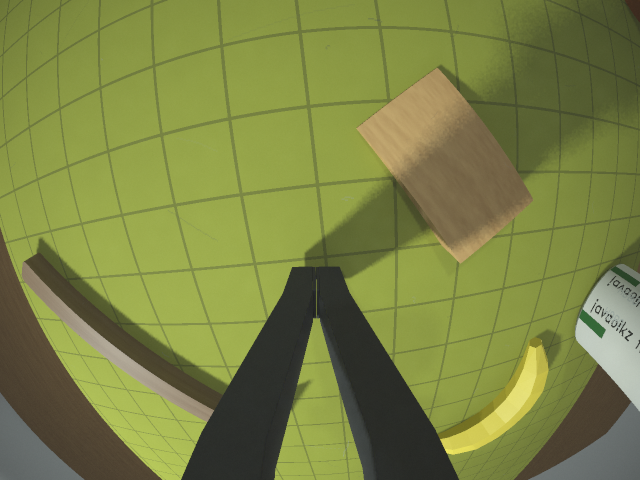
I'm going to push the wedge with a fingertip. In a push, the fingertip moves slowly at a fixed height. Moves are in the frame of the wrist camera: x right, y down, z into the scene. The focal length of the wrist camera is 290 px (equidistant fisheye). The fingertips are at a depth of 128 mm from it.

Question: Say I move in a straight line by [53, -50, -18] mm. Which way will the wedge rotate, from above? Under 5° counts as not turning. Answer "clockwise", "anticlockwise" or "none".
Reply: clockwise

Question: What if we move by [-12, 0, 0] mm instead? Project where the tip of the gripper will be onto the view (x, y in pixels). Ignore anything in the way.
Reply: [288, 279]

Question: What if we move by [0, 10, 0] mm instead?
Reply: [316, 302]
